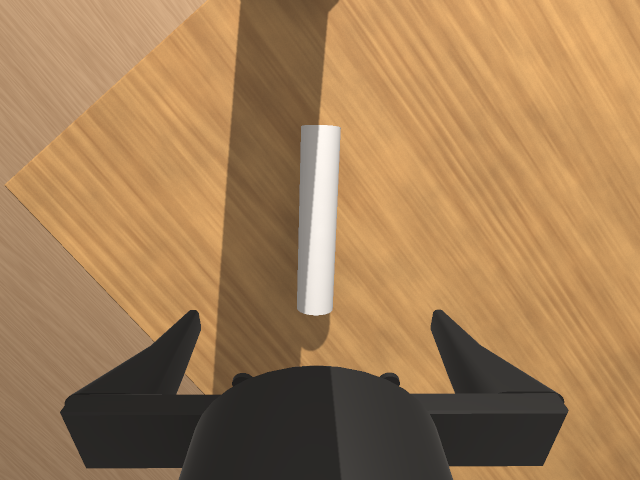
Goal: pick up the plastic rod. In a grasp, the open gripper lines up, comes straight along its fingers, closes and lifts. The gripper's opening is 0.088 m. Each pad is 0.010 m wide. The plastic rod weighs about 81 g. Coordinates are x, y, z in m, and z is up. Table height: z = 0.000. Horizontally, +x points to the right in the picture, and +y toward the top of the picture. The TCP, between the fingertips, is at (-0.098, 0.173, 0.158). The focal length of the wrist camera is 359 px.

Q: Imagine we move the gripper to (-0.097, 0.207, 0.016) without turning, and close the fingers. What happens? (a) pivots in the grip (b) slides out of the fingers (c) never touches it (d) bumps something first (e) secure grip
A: e
